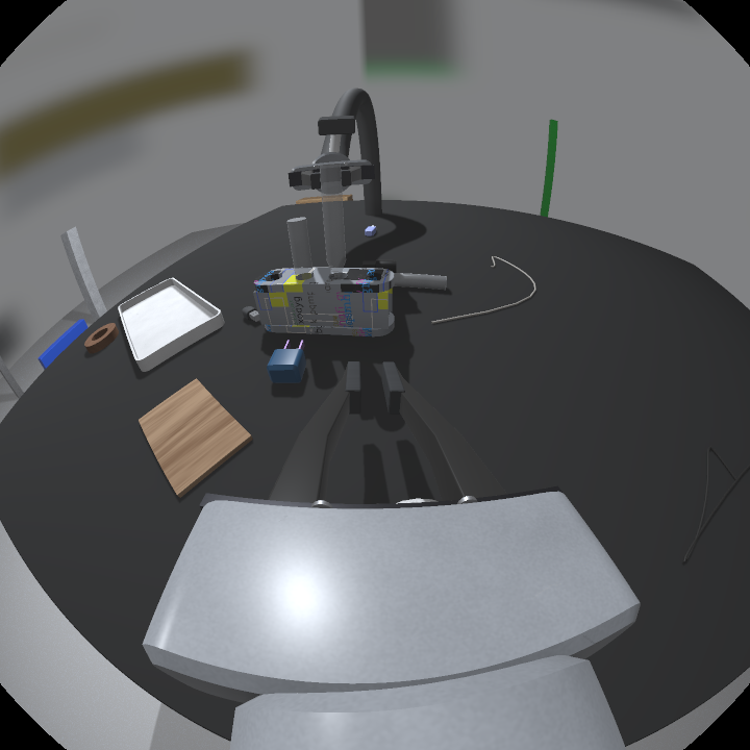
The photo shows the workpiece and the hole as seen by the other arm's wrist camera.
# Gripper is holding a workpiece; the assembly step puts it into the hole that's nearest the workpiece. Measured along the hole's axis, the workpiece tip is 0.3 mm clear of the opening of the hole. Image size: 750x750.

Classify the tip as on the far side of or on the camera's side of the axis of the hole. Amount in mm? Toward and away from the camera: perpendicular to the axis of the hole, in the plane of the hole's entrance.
Unclear from this view: somewhere between 8.0 mm to the camera's side and 2.0 mm to the far side. A closer look or another angle would help.
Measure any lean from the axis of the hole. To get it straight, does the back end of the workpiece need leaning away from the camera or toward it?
Toward the camera
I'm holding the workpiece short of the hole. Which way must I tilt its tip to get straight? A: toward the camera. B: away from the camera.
B
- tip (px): (337, 276)
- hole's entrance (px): (338, 276)
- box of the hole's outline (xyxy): [328, 272, 347, 279]
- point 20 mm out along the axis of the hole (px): (336, 254)
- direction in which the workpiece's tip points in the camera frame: [0.03, 0.80, 0.60]
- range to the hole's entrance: 26.9 cm
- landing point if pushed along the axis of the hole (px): (337, 277)
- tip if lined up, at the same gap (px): (338, 275)
